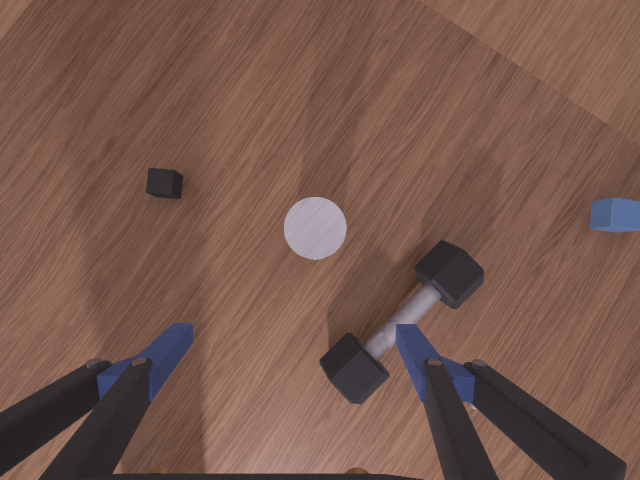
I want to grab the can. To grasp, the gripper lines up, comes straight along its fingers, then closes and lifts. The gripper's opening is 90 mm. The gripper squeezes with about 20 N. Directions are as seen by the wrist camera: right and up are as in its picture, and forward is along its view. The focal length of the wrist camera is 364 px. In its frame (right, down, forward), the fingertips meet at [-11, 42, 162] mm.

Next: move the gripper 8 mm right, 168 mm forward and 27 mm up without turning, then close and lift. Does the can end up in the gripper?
No
